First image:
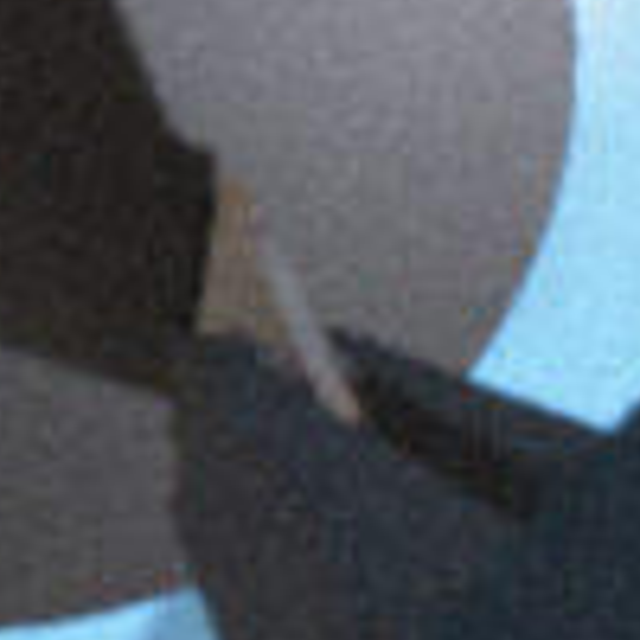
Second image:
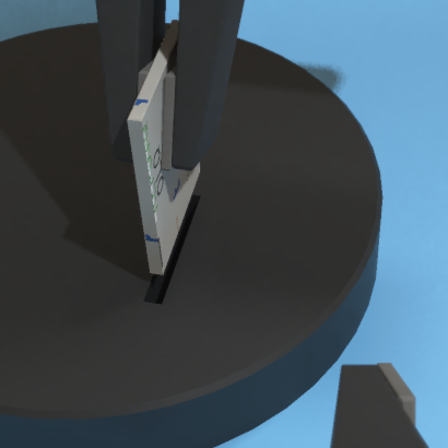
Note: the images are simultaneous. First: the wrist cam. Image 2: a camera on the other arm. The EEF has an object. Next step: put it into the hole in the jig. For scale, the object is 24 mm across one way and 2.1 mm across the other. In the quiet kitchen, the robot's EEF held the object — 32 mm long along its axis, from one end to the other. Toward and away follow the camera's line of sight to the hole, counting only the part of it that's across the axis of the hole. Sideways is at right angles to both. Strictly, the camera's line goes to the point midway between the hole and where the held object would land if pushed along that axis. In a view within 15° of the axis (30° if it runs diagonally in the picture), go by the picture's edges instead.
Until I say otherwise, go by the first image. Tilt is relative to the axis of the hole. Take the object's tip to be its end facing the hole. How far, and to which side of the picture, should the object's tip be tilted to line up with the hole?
1.9° to the left

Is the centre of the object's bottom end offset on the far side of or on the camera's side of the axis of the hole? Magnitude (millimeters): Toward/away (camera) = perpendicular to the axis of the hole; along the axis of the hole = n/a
Camera's side, 3 mm

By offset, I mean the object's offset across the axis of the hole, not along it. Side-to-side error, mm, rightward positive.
1 mm

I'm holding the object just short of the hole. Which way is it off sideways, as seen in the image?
Right.

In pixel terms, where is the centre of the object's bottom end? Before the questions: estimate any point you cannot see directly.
(213, 305)

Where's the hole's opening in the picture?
(203, 318)

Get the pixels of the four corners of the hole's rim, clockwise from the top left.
(204, 189), (239, 188), (200, 435), (167, 437)

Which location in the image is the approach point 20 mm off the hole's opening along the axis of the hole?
(264, 460)

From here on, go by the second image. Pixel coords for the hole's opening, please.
(173, 246)

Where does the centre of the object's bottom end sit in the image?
(176, 220)

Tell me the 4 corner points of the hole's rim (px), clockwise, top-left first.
(183, 193), (200, 195), (162, 304), (143, 301)

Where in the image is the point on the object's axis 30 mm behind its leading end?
(158, 77)

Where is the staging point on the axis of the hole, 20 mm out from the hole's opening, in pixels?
(166, 154)

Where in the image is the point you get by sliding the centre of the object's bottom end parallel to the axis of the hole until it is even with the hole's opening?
(177, 232)

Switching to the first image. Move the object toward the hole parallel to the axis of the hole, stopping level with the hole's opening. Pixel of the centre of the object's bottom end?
(205, 287)
